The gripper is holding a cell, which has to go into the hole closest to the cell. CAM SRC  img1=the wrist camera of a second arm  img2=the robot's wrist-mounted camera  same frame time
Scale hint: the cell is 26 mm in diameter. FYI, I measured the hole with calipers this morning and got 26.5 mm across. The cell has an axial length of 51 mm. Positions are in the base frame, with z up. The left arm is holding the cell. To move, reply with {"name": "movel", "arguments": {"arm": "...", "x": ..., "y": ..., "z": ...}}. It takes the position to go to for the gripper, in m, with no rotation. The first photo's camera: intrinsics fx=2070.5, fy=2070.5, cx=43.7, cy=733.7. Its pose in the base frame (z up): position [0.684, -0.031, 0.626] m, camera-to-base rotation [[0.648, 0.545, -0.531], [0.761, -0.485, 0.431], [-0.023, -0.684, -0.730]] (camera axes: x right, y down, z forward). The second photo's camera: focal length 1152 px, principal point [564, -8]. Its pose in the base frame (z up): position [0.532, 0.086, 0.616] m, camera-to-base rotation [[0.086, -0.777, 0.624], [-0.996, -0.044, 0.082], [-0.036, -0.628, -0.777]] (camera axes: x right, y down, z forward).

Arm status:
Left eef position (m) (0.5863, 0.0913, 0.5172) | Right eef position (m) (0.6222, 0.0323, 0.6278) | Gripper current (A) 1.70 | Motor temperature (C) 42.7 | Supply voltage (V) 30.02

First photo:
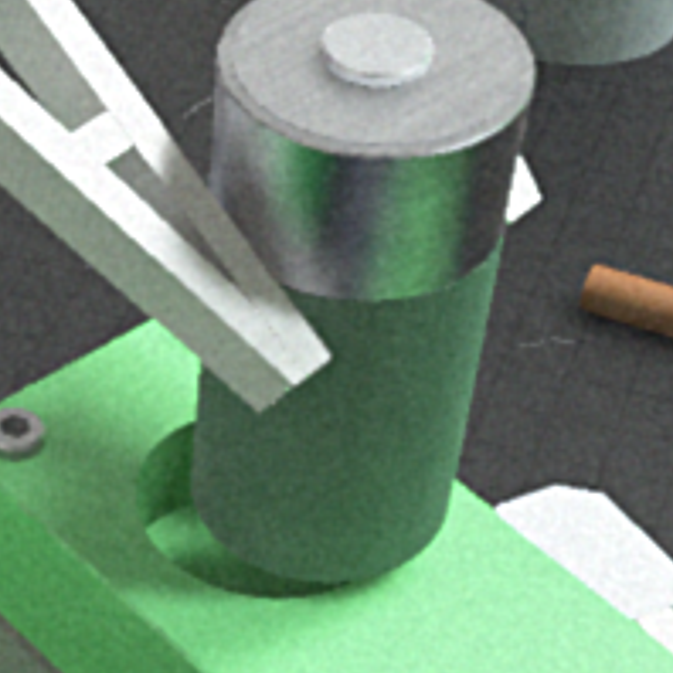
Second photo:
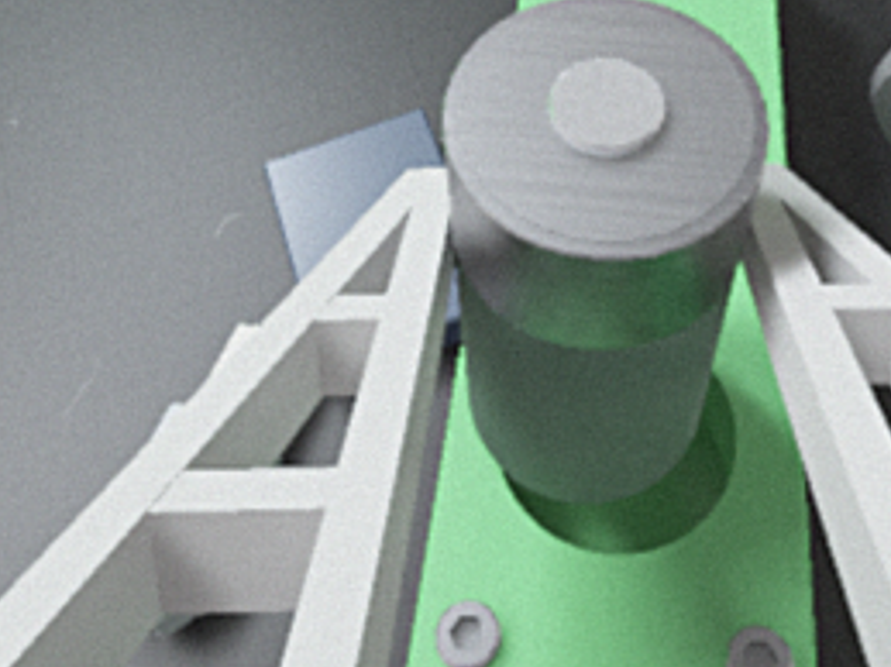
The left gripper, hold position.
{"name": "movel", "arguments": {"arm": "left", "x": 0.5863, "y": 0.0913, "z": 0.5172}}
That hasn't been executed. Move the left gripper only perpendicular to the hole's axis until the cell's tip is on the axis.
{"name": "movel", "arguments": {"arm": "left", "x": 0.5826, "y": 0.0876, "z": 0.5177}}
